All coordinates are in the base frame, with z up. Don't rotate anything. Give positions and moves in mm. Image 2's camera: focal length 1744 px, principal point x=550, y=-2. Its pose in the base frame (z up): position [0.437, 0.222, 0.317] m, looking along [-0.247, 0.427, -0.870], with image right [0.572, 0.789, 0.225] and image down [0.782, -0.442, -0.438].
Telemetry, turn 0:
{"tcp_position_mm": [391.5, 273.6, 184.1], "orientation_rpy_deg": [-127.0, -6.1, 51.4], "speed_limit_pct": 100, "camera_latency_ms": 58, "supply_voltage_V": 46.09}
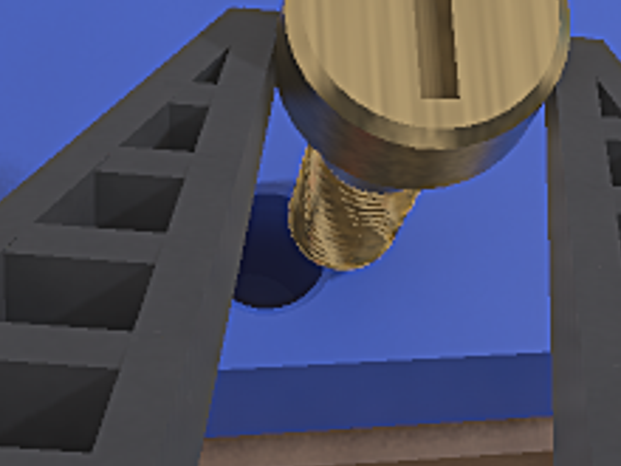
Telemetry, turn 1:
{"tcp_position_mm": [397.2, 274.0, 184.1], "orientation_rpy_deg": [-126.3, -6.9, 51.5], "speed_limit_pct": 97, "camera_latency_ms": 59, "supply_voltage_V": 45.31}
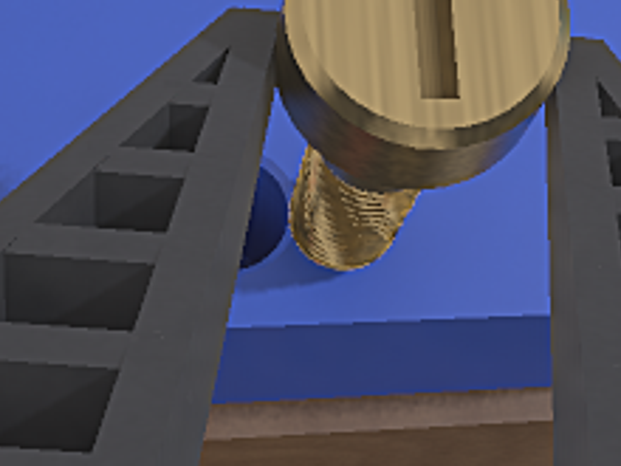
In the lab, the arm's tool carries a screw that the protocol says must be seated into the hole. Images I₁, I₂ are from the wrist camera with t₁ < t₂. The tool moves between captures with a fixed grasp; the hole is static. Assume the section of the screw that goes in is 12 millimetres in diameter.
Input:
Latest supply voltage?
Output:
45.31 V
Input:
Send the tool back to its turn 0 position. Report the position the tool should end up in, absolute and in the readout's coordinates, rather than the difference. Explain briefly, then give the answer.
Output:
Now at [397.2, 274.0, 184.1]
Move by [-5.7, -0.4, 0.0]
x: 397.2 - 5.7 = 391.5
y: 274.0 - 0.4 = 273.6
z: 184.1 + 0.0 = 184.1
=> [391.5, 273.6, 184.1]
